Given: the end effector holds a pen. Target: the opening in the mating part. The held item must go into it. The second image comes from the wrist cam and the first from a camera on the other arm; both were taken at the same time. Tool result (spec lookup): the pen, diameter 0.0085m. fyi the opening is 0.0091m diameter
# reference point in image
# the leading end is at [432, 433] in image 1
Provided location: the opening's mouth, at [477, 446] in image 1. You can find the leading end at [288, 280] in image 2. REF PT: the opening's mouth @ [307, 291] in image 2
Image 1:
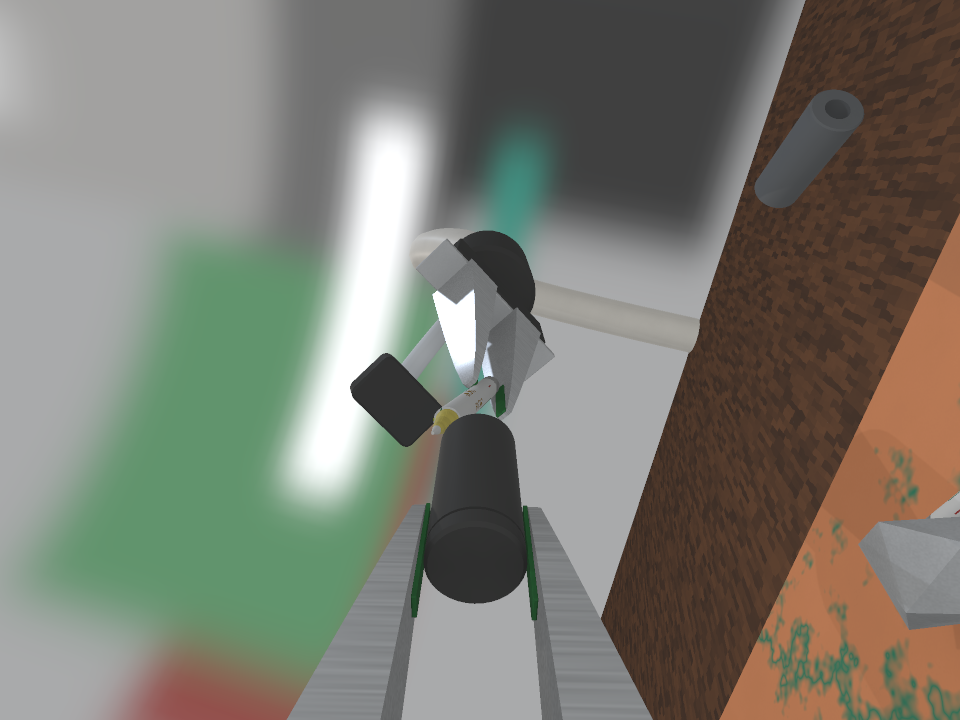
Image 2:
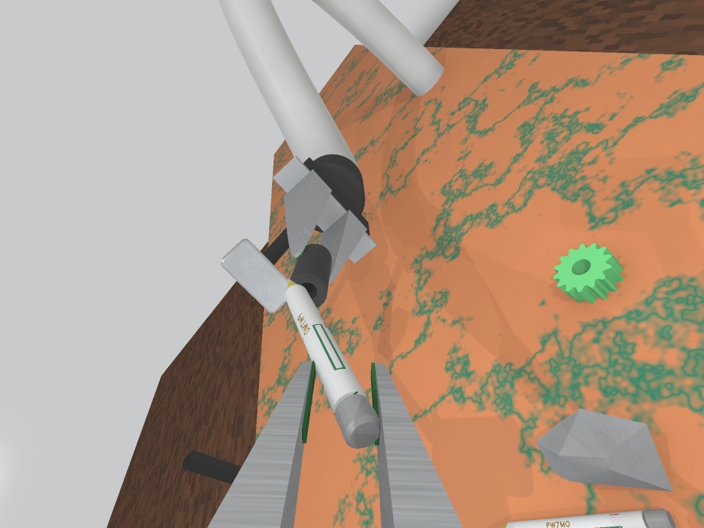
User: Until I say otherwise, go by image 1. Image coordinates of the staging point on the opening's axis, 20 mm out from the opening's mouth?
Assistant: [478, 410]
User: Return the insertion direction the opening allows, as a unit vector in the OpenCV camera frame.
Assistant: [-0.01, 0.36, -0.93]
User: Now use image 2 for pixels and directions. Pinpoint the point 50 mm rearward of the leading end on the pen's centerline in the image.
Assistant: [317, 339]
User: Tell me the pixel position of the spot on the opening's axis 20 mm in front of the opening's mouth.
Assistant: [301, 313]
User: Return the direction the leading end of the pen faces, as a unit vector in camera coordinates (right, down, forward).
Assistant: [-0.32, -0.32, 0.89]
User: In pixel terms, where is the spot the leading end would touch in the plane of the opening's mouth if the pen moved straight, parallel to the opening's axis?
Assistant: [292, 269]
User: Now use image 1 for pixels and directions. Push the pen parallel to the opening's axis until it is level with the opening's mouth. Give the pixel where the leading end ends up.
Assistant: [428, 456]
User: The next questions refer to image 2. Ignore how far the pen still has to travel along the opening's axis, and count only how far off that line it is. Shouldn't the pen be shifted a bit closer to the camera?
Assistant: No
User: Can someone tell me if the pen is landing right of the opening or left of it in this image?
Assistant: It's landing left of it.
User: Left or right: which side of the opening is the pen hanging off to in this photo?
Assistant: left
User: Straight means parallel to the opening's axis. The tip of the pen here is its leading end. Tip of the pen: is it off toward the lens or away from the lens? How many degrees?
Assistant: Away from the lens, 8°
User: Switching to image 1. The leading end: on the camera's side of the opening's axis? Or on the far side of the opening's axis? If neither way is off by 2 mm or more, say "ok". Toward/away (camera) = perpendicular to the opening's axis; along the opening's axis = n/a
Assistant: Far side
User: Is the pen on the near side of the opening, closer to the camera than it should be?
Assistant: No
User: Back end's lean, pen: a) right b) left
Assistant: a
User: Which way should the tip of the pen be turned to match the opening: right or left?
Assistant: Right
